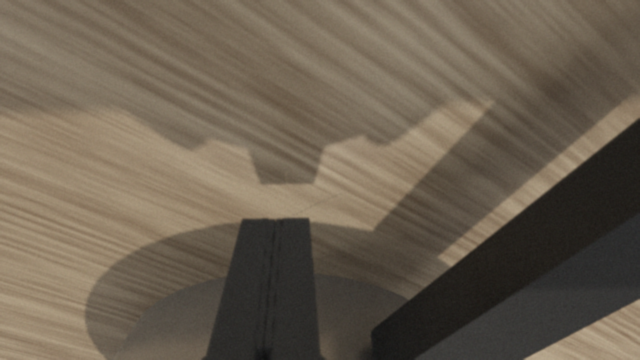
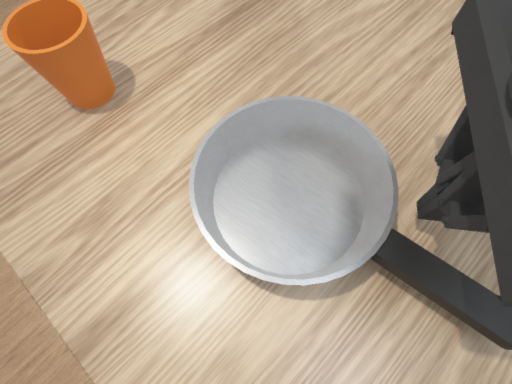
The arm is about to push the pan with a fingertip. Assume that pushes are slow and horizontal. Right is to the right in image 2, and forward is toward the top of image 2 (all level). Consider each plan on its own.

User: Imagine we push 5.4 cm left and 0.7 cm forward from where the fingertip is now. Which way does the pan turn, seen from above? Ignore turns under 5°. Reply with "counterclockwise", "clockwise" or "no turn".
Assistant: no turn

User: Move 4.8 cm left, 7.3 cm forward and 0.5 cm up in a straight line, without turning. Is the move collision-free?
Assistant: No

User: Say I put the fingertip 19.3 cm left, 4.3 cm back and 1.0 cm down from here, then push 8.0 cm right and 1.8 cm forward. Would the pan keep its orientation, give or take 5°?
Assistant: No.

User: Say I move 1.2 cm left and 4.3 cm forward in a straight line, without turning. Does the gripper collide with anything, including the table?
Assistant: No.

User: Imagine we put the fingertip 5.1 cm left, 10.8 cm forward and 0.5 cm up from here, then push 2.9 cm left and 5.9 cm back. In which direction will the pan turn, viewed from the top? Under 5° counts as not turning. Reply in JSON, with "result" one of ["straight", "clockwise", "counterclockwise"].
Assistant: {"result": "straight"}

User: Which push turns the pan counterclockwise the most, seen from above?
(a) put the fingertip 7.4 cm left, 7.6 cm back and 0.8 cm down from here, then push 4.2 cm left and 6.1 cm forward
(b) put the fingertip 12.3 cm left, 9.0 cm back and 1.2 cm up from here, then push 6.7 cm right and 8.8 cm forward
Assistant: (b)
